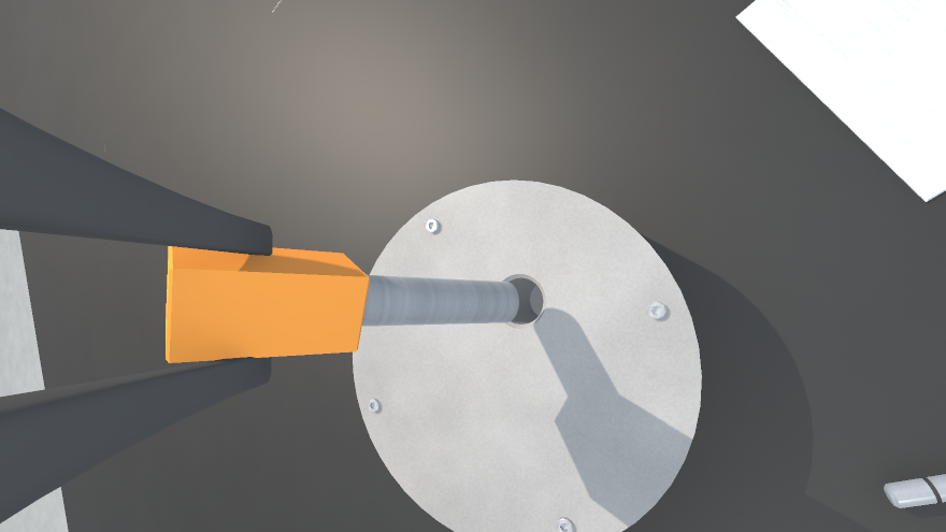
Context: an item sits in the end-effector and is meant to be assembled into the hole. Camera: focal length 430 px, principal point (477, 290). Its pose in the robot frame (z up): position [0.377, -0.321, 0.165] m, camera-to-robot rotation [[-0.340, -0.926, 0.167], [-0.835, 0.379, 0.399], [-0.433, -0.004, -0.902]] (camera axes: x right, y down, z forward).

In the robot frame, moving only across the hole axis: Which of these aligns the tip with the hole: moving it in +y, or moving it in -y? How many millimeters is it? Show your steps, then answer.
Move down in the image ≈ -0.1 mm, along [-0.95, 0.32, 0.00]
Move away from the camera ≈ 1.1 mm, along [0.32, 0.95, 0.00]
y: -0.1 × 0.32 + 1.1 × 0.95 = 1.0 mm
=> +y, 1.0 mm

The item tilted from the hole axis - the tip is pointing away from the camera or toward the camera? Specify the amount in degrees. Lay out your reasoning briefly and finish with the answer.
If it were straight, the item would be seen about 22° from end-on
It's seen about 49° from end-on
Its back end leans 49 - 22 = 27° away from the camera, so its tip points toward the camera
=> toward, 27 degrees

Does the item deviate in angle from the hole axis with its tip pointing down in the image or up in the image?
down

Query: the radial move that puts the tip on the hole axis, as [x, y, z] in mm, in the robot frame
[0.4, 1.0, 0.0]

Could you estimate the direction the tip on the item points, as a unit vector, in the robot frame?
[-0.20, -0.42, -0.88]

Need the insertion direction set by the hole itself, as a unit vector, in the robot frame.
[0.00, 0.00, -1.00]

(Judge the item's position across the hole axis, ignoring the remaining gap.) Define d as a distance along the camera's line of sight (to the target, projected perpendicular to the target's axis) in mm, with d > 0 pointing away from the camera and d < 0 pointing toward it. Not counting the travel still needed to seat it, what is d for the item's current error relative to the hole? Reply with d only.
-1.1
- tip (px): (507, 302)
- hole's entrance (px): (519, 301)
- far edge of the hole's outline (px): (497, 302)
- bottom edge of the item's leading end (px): (507, 319)
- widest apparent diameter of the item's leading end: 35 px
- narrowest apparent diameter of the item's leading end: 23 px
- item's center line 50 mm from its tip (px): (337, 300)
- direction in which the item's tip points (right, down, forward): [0.80, 0.03, 0.59]
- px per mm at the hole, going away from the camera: 2.9
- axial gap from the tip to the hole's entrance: 12.9 mm
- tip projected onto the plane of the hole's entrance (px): (522, 301)
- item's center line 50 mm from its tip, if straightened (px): (409, 307)
